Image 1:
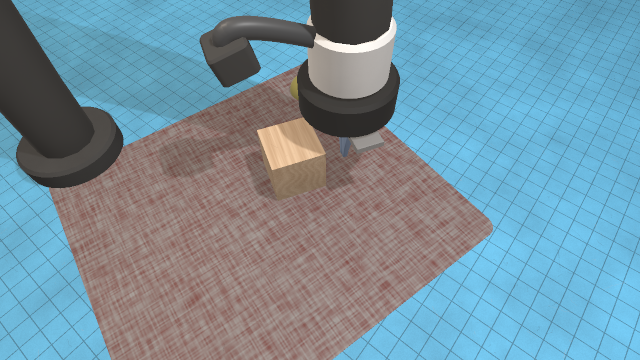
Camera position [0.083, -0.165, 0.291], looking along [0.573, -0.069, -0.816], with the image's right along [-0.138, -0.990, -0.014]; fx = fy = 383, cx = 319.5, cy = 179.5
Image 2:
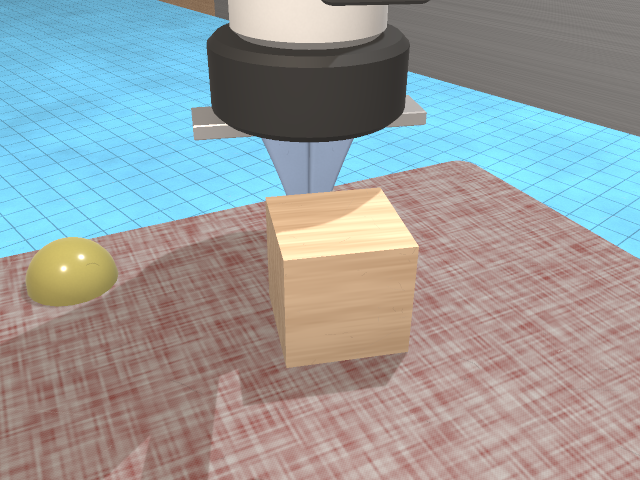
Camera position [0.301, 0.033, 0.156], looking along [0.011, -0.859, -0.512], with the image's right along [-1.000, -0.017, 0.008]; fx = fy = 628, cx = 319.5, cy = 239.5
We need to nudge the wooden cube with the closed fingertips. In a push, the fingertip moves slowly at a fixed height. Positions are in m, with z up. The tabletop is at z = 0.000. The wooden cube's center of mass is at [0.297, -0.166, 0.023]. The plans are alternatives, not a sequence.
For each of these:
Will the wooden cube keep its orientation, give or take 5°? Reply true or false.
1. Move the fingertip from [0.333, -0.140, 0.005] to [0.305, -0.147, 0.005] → false
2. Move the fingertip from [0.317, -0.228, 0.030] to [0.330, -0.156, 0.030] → false
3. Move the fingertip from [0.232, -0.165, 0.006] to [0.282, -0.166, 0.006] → true
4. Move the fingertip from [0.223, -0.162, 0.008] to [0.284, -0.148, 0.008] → false
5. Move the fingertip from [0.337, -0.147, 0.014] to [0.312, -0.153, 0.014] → false
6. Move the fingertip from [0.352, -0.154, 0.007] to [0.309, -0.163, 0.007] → true
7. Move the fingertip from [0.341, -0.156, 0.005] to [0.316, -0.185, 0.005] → false
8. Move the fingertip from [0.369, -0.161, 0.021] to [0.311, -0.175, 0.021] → false
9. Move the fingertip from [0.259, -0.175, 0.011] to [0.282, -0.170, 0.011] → true
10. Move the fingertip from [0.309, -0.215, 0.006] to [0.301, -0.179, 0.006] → true
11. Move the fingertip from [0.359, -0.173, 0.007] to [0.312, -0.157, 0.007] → false
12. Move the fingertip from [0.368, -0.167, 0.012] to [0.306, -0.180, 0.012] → false
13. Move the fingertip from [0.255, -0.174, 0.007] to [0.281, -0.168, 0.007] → true
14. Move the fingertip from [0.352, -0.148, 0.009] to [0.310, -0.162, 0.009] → true
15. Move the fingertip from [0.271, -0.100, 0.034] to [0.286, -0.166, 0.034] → false
